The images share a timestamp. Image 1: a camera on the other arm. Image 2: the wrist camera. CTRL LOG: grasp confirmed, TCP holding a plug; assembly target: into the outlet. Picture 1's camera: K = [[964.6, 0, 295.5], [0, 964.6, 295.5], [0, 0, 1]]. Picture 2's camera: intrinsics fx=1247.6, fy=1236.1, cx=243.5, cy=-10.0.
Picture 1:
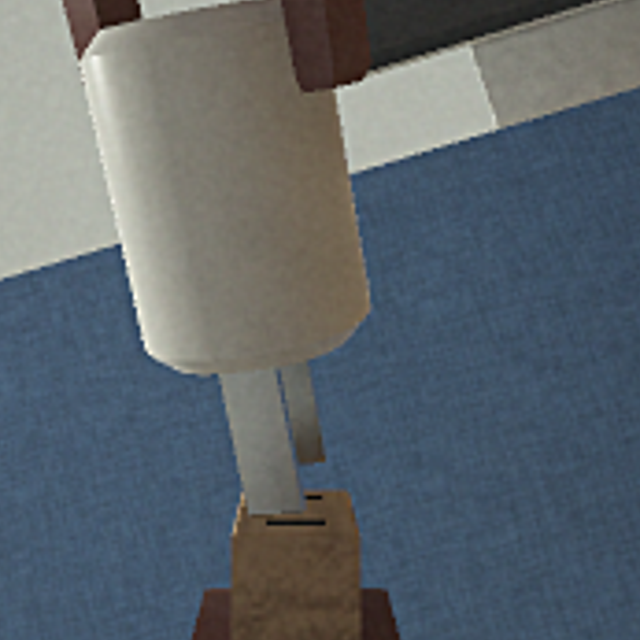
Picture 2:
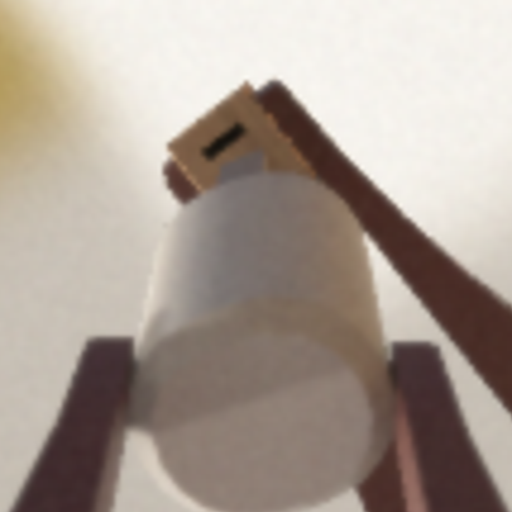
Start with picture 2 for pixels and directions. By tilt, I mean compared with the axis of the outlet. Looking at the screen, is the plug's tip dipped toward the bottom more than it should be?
No
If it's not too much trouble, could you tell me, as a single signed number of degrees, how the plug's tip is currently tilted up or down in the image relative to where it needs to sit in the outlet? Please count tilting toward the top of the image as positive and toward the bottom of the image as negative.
+16.6°
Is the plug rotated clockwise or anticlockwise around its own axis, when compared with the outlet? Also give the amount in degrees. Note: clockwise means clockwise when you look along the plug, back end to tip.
Clockwise, 14.0 deg
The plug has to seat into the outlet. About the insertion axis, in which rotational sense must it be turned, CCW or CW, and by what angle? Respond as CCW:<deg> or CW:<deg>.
CCW:14.0
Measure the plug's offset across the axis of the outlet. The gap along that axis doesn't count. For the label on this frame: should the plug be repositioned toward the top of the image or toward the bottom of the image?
Top
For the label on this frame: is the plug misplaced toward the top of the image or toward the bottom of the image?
Bottom
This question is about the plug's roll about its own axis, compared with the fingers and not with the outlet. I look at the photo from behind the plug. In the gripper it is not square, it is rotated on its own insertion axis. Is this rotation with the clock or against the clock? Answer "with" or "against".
against
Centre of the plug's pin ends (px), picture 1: (290, 486)
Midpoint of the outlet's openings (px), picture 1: (295, 509)
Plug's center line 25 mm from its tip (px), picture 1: (250, 280)
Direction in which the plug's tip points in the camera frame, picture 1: [0.18, 0.95, 0.24]
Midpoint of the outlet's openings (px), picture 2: (252, 177)
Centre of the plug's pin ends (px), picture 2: (263, 200)
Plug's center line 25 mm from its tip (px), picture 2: (262, 285)
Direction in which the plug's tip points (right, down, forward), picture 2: [0.02, -0.23, 0.97]
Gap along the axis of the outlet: 3.4 mm
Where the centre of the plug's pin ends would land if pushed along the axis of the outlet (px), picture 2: (263, 197)
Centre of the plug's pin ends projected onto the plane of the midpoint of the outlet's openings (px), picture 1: (290, 515)
